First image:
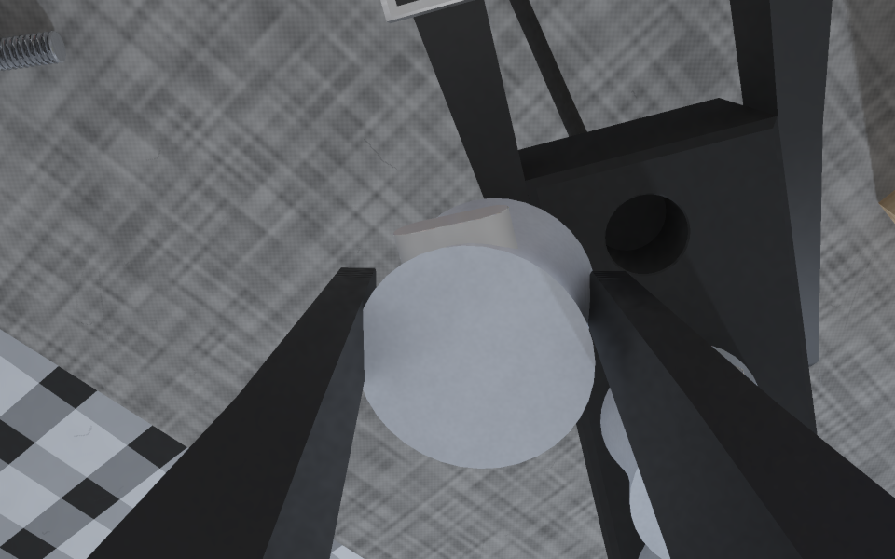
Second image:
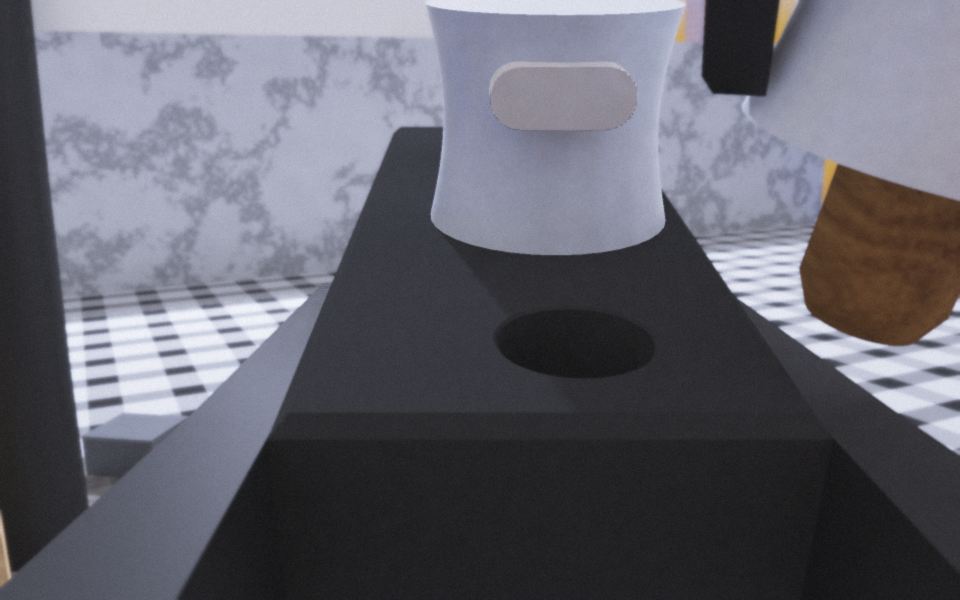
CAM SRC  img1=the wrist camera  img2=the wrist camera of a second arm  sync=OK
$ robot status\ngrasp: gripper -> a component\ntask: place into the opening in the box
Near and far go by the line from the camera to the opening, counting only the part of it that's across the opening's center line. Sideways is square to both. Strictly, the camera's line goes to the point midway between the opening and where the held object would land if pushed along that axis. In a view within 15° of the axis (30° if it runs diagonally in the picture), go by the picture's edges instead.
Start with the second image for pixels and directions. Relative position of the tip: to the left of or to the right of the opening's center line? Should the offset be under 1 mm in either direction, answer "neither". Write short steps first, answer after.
Tip at (860,318), opening at (575,338)
Gap along the axis ≈ 3.3 mm
Pushed straight in, it lands at (854,347)
Its miss has a component of 278.1 px right
Scale that way ≈ 10.13 px/mm
Offset = 278.1 / 10.13 = 27.5 mm
=> Right
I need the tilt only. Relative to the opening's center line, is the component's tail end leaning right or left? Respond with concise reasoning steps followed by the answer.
Tip at (860,318)
20 mm back along its center line: (942,122)
If it were straight, that would be at (901,116)
The difference has a component of 42.4 px right
At about 12.22 px/mm, that's 42.4 / 12.22 = 3.5 mm
Its tail end leans asin(3.5 / 20) = 10° that way, so its tip points left
=> Right
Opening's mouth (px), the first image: (646,235)
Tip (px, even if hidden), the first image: (507,265)
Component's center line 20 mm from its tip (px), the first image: (494,299)
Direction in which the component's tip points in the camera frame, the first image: [0.18, -0.32, 0.93]
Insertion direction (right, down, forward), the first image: [0.00, -0.33, 0.94]
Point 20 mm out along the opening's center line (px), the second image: (585,147)
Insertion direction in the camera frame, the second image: [0.00, 0.91, 0.41]
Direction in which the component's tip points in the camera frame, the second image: [-0.17, 0.88, 0.45]
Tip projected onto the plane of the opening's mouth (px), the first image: (506,260)
